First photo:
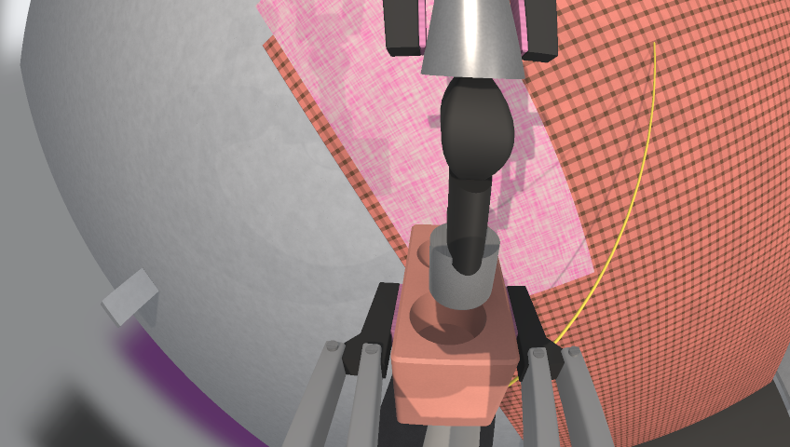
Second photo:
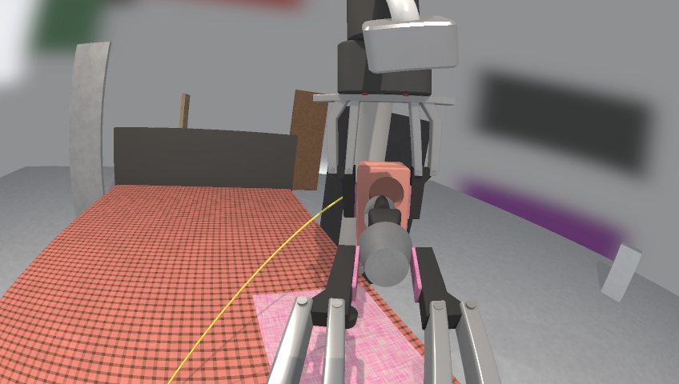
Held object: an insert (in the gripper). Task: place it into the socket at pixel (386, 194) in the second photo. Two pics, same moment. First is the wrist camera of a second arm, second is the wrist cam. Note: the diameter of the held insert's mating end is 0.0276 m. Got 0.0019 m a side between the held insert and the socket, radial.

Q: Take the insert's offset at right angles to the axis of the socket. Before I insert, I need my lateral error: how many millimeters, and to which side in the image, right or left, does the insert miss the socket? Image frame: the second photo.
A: 5.2 mm, left
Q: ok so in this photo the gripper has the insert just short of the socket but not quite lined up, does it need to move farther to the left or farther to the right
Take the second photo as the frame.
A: farther to the right
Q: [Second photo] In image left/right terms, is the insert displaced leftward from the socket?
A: Yes
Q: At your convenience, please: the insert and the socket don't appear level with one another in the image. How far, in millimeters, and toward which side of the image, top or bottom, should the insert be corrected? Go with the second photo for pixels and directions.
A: Toward the top, 14.5 mm
